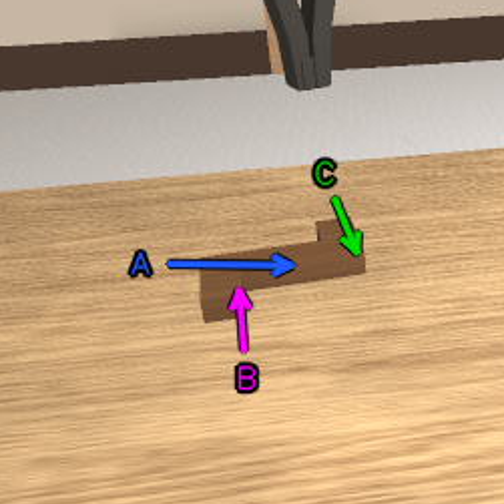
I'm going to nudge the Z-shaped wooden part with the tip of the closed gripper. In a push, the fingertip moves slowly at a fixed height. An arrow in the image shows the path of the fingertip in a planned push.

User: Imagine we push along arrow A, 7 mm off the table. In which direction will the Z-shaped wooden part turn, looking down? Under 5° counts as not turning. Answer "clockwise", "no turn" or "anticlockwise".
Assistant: anticlockwise
